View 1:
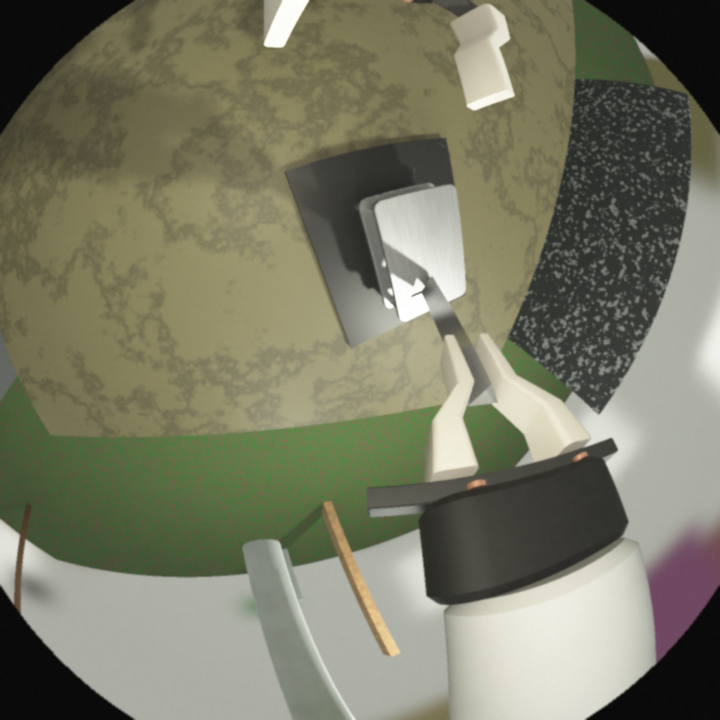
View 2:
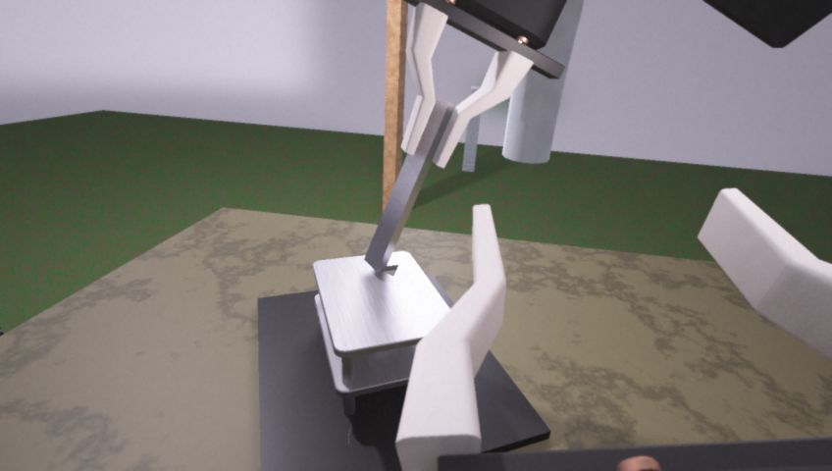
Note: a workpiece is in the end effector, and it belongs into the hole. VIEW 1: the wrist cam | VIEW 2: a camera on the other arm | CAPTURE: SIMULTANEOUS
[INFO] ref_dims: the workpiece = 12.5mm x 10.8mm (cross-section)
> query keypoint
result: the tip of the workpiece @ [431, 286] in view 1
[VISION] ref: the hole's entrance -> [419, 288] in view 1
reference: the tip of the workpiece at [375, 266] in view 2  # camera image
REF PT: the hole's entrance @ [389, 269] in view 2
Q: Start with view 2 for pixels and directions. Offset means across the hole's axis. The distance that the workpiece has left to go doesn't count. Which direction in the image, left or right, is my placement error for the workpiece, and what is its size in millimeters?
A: Left, 6.8 mm
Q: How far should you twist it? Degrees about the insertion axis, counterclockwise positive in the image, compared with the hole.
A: +11
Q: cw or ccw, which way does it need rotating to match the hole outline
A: ccw
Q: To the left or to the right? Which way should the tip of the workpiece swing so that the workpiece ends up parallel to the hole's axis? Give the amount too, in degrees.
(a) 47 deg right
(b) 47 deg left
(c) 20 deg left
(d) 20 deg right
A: d
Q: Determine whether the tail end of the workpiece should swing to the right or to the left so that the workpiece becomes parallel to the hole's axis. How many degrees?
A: 20 deg left
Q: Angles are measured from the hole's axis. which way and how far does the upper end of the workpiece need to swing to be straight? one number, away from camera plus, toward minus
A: -5°
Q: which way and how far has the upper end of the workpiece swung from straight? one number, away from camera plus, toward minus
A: +5°
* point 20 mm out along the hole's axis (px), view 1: [439, 301]
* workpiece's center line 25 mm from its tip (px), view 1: [442, 307]
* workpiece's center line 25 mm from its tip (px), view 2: [394, 222]
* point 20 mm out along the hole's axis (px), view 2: [390, 233]
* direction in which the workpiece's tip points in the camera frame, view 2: [-0.40, 0.87, 0.28]
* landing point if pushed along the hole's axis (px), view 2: [375, 270]
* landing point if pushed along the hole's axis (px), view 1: [428, 284]
